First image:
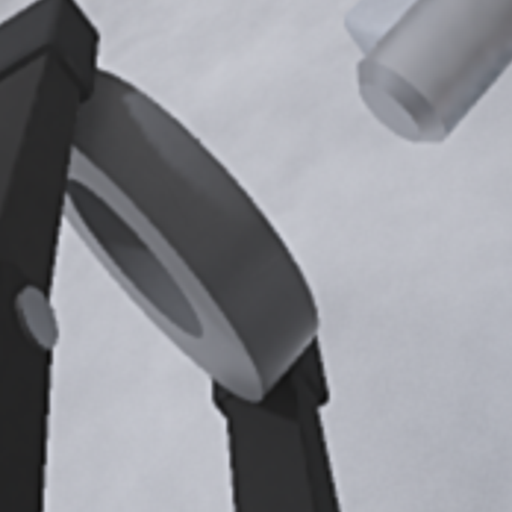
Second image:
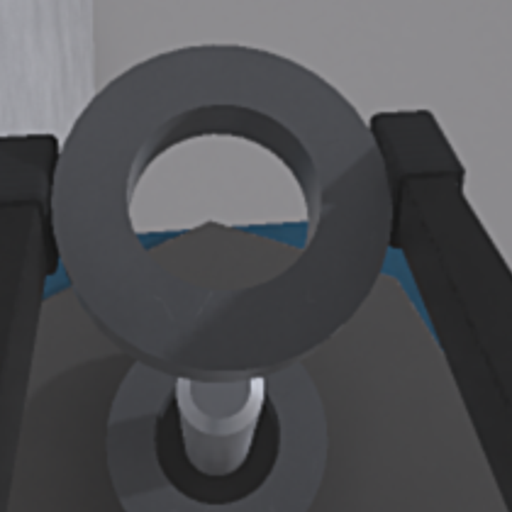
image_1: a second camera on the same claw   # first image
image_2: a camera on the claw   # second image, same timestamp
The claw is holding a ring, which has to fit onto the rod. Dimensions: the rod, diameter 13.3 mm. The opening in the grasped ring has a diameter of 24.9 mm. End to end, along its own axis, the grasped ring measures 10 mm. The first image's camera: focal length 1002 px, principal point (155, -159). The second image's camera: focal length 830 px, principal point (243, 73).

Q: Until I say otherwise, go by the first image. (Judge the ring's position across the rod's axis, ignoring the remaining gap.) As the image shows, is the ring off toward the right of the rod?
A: No
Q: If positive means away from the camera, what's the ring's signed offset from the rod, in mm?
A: +15 mm
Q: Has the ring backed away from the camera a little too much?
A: Yes
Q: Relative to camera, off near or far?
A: Far
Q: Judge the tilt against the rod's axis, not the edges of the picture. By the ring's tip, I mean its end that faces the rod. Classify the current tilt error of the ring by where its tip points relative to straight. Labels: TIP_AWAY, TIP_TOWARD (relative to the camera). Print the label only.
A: TIP_AWAY
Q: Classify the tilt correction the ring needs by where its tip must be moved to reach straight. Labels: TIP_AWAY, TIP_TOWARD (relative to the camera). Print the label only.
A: TIP_TOWARD
